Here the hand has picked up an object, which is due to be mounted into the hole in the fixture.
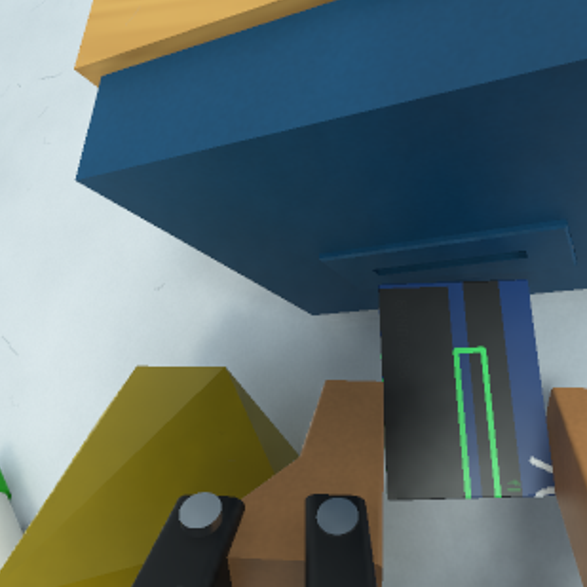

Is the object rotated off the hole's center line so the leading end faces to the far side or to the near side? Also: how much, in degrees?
Near side, 4 degrees
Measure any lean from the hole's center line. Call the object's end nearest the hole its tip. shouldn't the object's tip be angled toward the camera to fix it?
no
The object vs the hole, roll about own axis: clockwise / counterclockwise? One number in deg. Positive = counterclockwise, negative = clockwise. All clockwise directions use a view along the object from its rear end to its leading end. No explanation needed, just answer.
-22
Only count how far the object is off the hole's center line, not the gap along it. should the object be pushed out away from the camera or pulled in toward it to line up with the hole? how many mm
pulled in toward the camera, 2.2 mm
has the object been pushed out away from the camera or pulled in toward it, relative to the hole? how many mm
pushed out away from the camera, 2.2 mm
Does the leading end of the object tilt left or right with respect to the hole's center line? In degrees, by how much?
Left, 3 degrees
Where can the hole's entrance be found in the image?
(447, 263)
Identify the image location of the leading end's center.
(452, 283)
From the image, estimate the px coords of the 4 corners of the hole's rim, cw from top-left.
(372, 269), (525, 250), (528, 257), (378, 275)
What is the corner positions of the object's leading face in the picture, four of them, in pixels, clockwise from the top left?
(378, 284), (527, 279), (524, 282), (378, 287)
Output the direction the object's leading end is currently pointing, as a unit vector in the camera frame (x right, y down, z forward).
[-0.03, -0.94, 0.34]
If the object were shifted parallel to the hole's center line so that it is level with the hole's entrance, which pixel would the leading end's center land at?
(451, 268)
